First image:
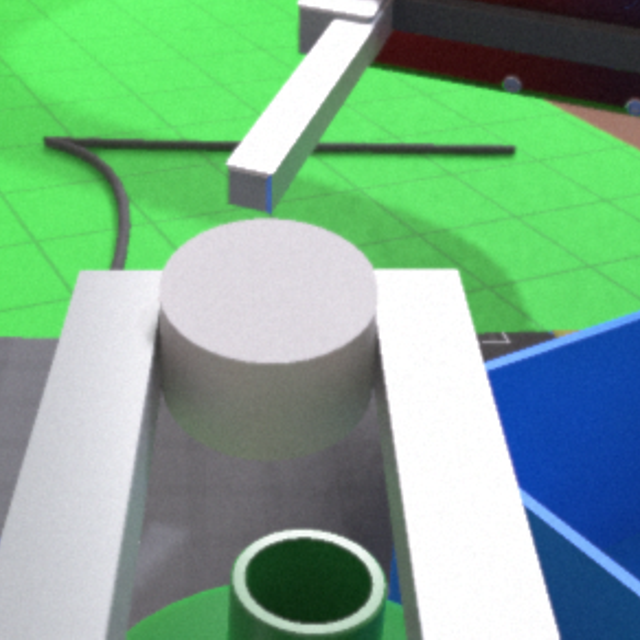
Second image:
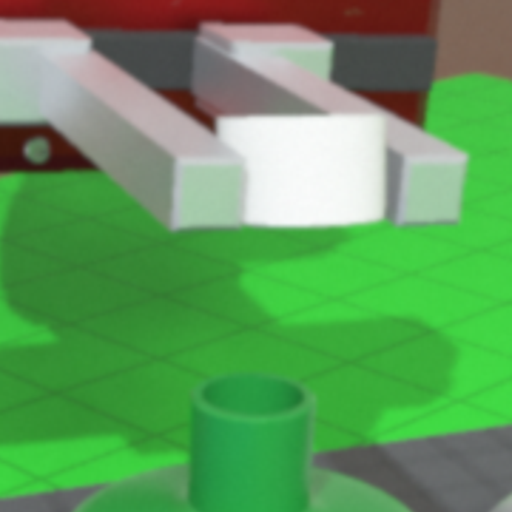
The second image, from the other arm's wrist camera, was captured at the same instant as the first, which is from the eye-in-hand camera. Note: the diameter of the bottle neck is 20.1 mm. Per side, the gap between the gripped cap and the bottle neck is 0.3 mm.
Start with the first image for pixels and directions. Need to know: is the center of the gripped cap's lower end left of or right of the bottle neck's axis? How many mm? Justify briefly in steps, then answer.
Lower end at (267, 382), bottle neck at (308, 579)
Gap along the axis ≈ 28.0 mm
Pushed straight on, it lands at (256, 574)
Its miss has a component of 52.1 px left
Scale that way ≈ 7.85 px/mm
Offset = 52.1 / 7.85 = 6.6 mm
=> 6.6 mm left

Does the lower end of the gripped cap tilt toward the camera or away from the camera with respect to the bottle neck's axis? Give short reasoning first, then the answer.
Lower end at (267, 382)
10 mm back along its center line: (268, 319)
If it were straight, that would be at (271, 308)
The difference has a component of 9.0 px toward the camera
At about 4.18 px/mm, that's 9.0 / 4.18 = 2.2 mm
Its tail end leans asin(2.2 / 10) = 13° that way, so its lower end points away from the camera
=> away

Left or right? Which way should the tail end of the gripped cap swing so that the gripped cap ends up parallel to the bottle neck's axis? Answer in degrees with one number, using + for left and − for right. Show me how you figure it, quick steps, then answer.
Lower end at (267, 382)
10 mm back along its center line: (268, 319)
If it were straight, that would be at (271, 308)
The difference has a component of 1.7 px left
At about 8.52 px/mm, that's 1.7 / 8.52 = 0.2 mm
Its tail end leans asin(0.2 / 10) = 1° that way, so its lower end points right
=> -1

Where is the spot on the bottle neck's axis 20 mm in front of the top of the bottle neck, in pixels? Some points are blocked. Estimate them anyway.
(318, 444)

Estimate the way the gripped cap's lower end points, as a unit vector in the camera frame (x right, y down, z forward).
[-0.02, 0.85, 0.52]

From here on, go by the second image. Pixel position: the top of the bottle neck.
(253, 394)

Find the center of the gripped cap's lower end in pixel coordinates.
(301, 219)

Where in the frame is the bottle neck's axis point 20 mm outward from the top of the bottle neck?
(257, 273)

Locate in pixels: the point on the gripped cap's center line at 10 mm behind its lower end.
(301, 151)

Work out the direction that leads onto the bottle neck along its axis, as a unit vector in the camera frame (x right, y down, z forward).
[-0.03, 0.87, 0.49]

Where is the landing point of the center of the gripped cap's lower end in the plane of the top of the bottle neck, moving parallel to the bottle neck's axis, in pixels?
(292, 391)

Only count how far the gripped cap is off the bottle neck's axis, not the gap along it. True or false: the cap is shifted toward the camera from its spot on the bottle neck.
False

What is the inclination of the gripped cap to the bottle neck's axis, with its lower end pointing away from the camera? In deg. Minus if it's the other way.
-12

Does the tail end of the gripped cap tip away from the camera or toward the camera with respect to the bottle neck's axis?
away
